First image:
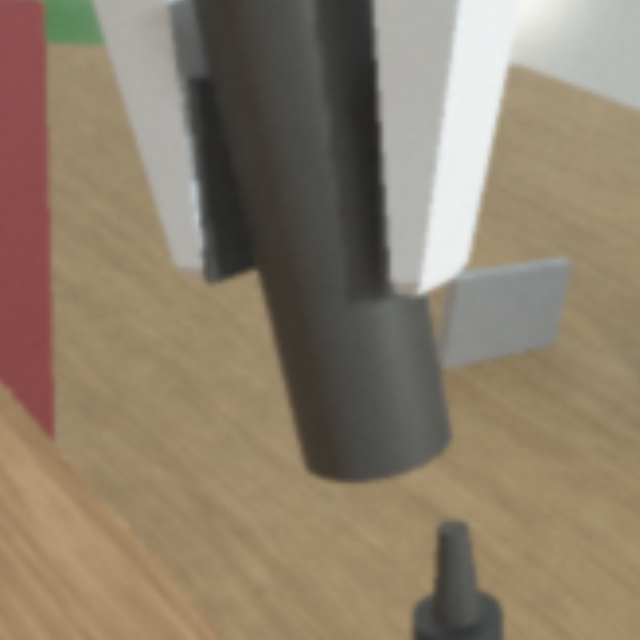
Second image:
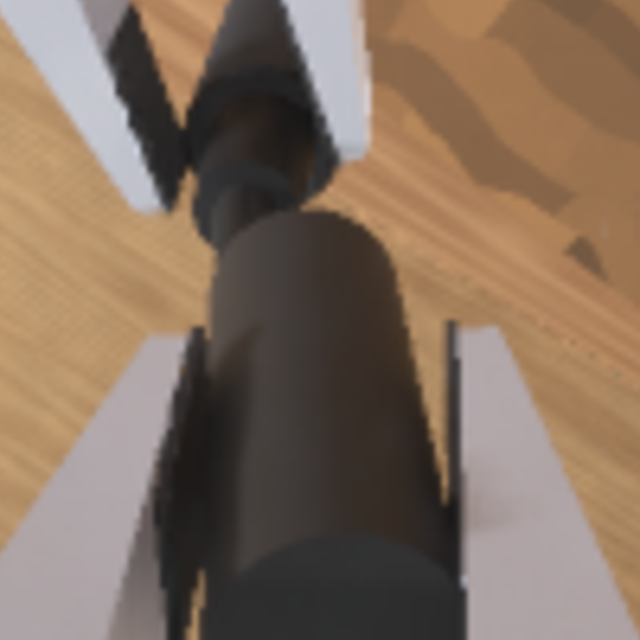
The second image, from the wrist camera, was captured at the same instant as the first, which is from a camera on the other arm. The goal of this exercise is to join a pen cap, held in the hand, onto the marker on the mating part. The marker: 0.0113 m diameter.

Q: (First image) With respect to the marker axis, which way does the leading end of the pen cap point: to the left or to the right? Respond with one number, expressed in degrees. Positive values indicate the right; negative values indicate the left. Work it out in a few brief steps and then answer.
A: Leading end at (379, 449)
30 mm back along its center line: (317, 157)
If it were straight, that would be at (357, 154)
The difference has a component of 39.8 px to the left
At about 10.92 px/mm, that's 39.8 / 10.92 = 3.6 mm
Its tail end leans asin(3.6 / 30) = 7° that way, so its leading end points to the right
Answer: +7
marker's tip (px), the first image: (453, 527)
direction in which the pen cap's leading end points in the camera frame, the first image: [0.13, 0.92, 0.38]
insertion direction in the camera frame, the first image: [0.01, 0.93, 0.38]
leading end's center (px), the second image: (304, 294)
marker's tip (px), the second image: (232, 264)
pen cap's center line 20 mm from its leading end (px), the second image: (316, 421)
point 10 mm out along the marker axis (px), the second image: (218, 321)
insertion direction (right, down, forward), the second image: [0.00, -0.26, 0.96]
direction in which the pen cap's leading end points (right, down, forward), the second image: [-0.11, -0.23, 0.97]
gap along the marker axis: 9.3 mm
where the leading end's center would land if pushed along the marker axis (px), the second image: (312, 243)
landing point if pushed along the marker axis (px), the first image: (384, 527)

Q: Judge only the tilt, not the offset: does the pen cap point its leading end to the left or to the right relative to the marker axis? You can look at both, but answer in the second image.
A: left

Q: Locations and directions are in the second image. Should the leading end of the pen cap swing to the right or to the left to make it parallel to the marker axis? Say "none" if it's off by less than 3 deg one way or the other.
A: right
